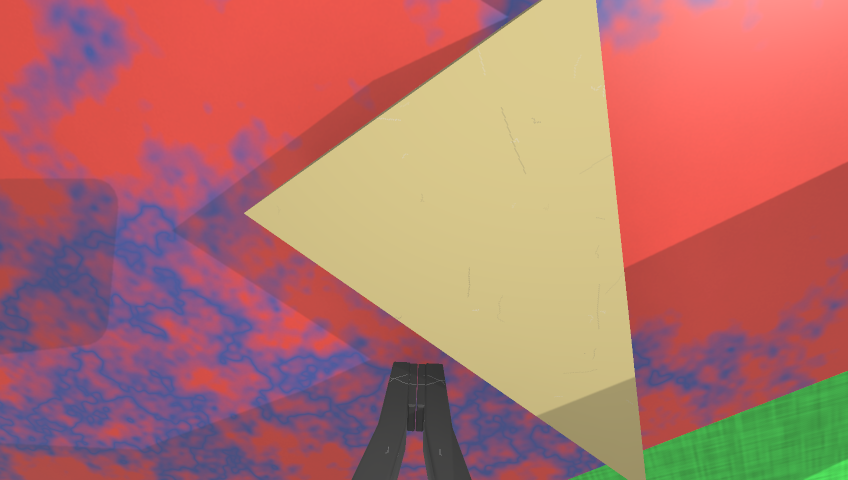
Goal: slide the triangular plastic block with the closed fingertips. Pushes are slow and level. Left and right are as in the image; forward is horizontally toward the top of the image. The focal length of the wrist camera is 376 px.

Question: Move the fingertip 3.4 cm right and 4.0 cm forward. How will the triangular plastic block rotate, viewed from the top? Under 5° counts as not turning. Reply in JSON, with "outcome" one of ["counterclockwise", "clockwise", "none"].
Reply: {"outcome": "counterclockwise"}
